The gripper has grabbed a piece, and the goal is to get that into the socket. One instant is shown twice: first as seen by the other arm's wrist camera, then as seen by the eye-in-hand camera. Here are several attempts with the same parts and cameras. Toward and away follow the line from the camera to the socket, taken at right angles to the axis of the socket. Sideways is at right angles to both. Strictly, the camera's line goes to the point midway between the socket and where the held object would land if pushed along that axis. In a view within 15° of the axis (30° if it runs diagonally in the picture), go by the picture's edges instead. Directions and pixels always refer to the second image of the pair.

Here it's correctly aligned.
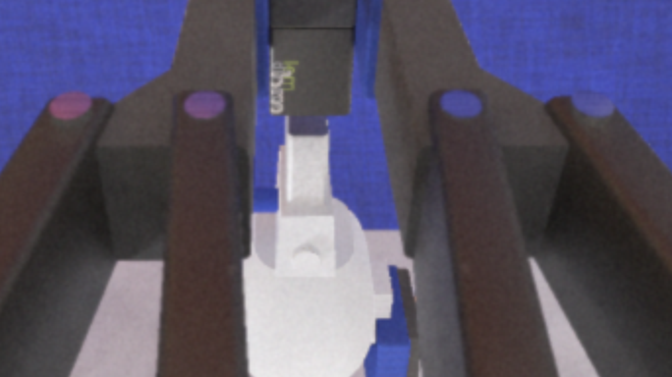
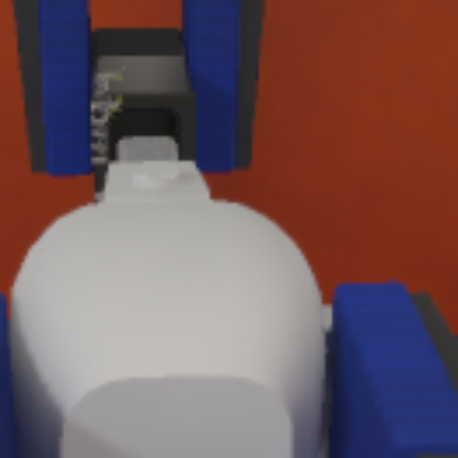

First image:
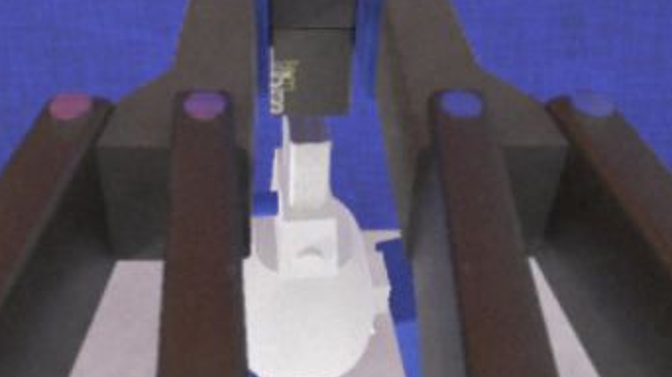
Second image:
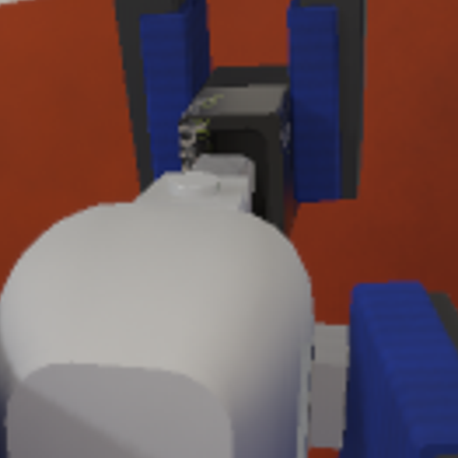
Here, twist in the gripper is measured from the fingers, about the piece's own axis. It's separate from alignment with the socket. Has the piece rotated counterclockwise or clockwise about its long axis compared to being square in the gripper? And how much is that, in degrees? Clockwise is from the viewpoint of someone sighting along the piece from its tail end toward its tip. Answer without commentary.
0 deg

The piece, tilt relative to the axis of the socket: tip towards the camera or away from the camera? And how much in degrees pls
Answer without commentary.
Towards, 2 deg

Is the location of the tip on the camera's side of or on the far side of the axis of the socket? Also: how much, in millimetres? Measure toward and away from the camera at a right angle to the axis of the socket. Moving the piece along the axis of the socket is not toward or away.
Camera's side, 0.1 mm

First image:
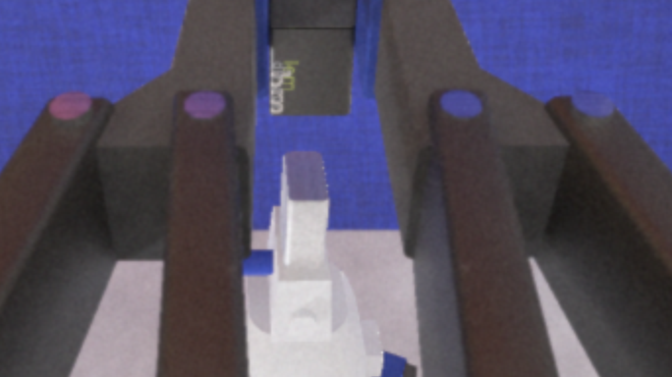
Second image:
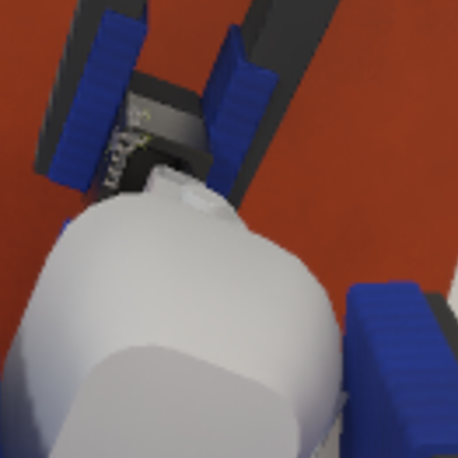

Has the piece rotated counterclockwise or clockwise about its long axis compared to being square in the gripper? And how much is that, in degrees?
Clockwise, 24 deg

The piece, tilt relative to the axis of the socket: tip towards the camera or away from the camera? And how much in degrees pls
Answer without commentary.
Away, 3 deg

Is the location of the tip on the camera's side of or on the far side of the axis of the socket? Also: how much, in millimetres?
Camera's side, 4.9 mm
